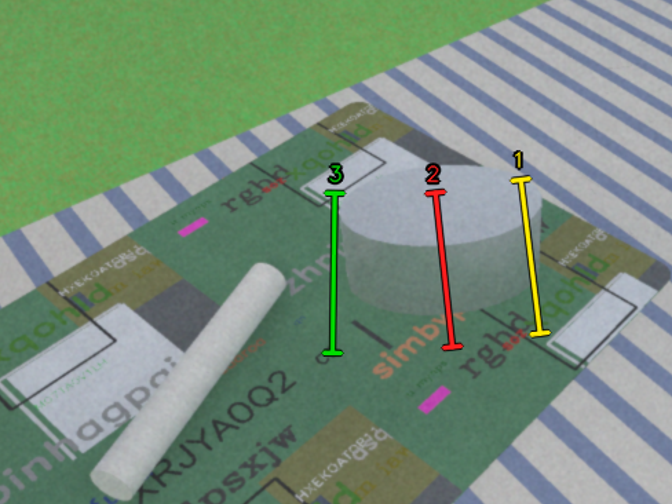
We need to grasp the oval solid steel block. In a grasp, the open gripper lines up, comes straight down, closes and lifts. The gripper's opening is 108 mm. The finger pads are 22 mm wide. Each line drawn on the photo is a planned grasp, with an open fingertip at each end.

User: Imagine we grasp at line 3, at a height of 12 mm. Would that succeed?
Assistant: No.
